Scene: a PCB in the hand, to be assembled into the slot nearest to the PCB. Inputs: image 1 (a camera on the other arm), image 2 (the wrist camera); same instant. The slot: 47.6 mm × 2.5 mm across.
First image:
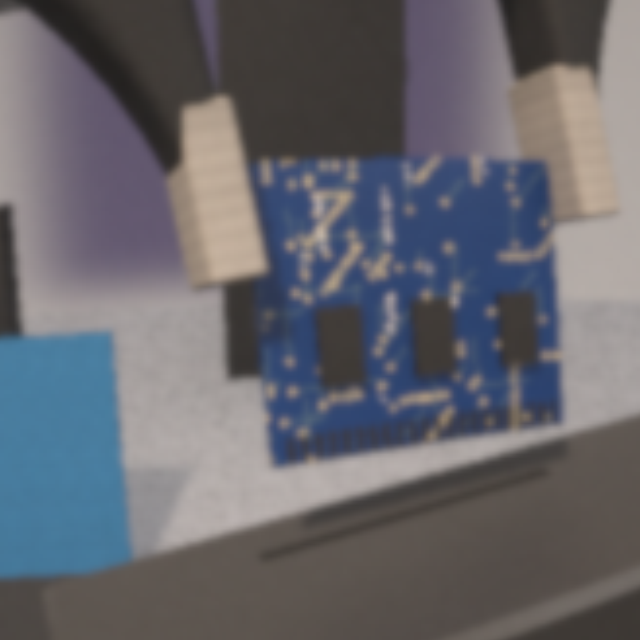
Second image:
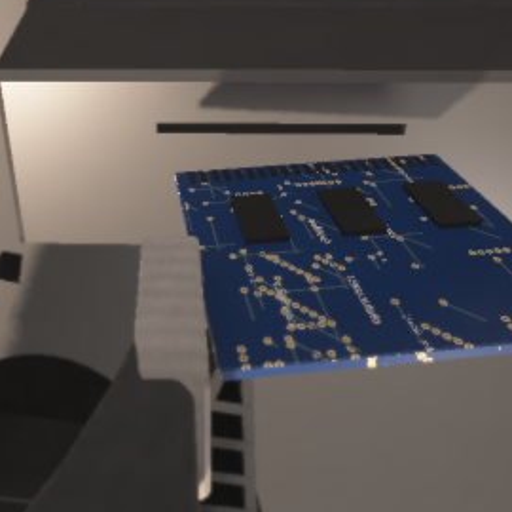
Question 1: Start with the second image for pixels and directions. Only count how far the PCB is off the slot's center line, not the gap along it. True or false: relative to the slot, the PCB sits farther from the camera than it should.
True

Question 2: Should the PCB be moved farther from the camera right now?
No

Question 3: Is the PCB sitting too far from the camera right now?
Yes

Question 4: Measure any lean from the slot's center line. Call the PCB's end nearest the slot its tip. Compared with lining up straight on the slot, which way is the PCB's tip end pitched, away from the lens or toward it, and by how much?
Away from the lens, 7°

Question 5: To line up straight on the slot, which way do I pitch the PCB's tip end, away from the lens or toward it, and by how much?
Toward the lens, 7°

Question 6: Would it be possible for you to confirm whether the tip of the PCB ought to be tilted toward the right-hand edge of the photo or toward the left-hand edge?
It ought to be tilted toward the right-hand edge.

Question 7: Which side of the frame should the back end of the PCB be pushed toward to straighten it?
Left

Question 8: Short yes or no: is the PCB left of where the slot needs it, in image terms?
No

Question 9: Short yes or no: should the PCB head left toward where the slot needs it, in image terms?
Yes
